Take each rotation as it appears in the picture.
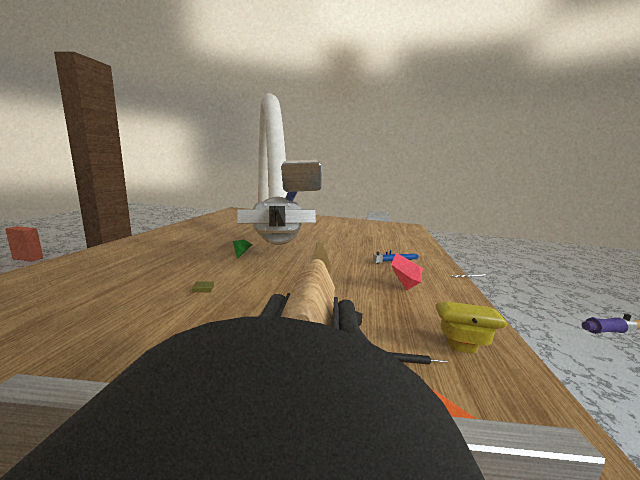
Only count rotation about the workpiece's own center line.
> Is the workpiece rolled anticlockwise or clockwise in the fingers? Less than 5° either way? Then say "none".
anticlockwise
